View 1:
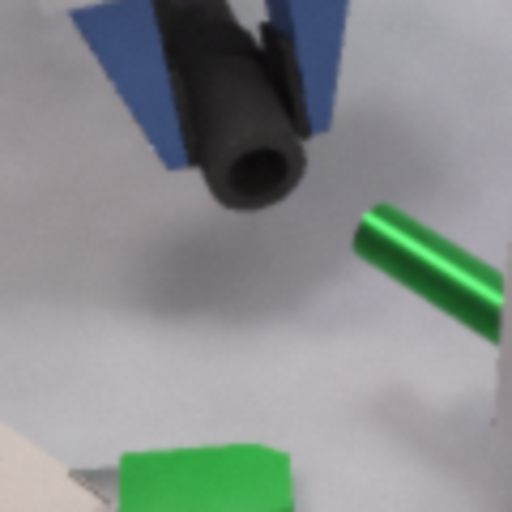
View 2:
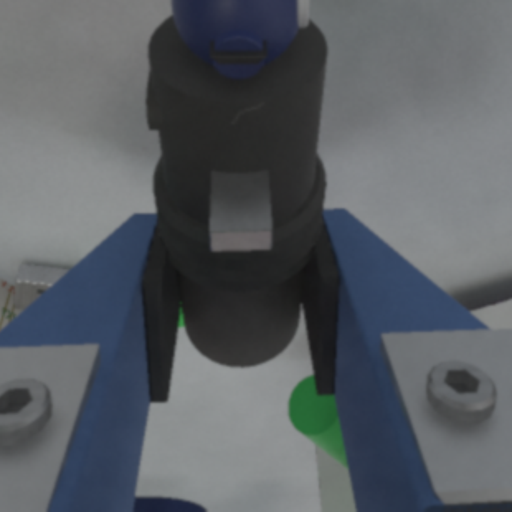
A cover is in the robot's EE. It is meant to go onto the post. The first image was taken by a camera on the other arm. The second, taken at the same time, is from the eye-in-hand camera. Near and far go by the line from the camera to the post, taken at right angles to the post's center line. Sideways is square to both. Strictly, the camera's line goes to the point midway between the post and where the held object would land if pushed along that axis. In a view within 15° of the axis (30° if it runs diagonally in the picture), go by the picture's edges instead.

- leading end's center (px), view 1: (257, 173)
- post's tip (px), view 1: (373, 230)
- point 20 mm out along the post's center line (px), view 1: (288, 175)
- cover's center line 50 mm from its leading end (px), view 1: (180, 11)
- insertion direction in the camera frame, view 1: [0.76, 0.51, -0.40]
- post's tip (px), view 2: (314, 403)
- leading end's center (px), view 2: (242, 311)
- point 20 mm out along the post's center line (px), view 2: (264, 360)
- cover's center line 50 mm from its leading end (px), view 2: (238, 54)
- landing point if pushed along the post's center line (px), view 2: (312, 378)
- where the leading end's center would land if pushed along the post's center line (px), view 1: (375, 248)

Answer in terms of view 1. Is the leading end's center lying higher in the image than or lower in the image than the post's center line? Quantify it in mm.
lower, 2.5 mm

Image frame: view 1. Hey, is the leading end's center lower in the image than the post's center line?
yes

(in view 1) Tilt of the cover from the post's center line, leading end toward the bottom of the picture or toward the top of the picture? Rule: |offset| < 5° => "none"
down

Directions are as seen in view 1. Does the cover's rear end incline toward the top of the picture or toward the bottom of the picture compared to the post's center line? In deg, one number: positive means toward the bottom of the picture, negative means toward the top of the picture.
-22

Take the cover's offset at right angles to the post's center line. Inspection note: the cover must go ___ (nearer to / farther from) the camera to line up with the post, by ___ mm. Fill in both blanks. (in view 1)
Nearer to, 3.9 mm

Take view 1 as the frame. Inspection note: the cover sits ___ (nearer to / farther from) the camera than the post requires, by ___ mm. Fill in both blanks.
Farther from, 3.9 mm

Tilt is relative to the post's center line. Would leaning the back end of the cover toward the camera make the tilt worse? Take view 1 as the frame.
No

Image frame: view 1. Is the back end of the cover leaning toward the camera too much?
No

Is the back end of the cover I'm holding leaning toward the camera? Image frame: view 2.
Yes.

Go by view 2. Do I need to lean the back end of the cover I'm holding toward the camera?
No.
